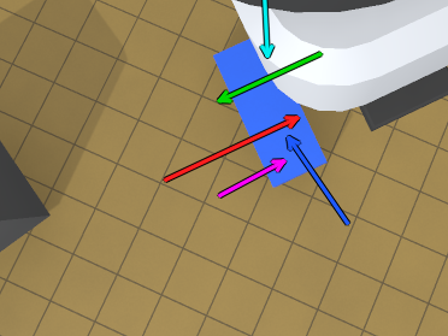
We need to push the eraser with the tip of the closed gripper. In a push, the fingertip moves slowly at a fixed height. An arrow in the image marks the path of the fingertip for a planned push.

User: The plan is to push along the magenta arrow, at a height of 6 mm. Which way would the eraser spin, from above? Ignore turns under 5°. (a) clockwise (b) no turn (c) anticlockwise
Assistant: c
